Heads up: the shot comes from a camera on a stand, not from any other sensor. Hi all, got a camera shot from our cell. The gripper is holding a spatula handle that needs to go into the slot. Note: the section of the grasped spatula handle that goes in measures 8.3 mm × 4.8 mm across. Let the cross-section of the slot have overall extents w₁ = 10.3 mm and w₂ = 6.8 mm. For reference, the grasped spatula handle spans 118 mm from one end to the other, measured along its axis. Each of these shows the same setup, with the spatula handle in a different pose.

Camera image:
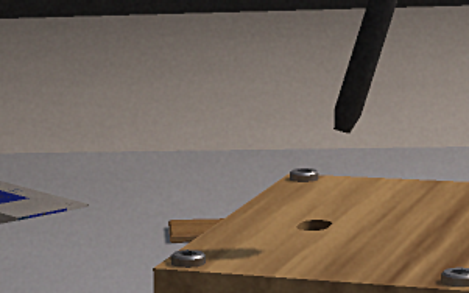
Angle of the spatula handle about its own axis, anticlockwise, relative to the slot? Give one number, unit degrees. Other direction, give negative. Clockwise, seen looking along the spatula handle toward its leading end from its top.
2
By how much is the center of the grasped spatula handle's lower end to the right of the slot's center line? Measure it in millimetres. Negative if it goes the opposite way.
5.1
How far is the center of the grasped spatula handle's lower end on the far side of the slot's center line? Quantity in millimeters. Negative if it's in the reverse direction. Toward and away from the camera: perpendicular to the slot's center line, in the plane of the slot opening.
-17.8
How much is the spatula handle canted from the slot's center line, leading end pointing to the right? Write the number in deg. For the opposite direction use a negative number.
-16
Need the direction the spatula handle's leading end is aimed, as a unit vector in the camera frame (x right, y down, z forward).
[-0.27, 0.94, 0.21]

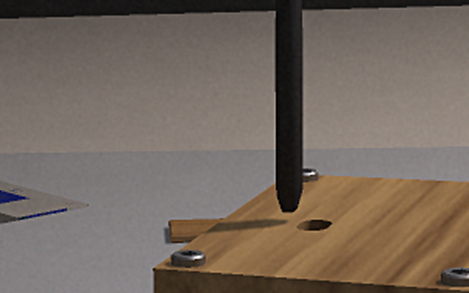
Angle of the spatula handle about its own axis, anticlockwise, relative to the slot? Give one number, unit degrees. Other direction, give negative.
1
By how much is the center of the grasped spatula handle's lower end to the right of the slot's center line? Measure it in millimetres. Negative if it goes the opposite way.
-5.3
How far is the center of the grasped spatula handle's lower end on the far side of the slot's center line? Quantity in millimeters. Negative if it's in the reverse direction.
3.7
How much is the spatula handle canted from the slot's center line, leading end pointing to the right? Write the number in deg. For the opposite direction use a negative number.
1
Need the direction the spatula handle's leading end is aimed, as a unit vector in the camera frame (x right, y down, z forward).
[0.08, 0.92, 0.39]
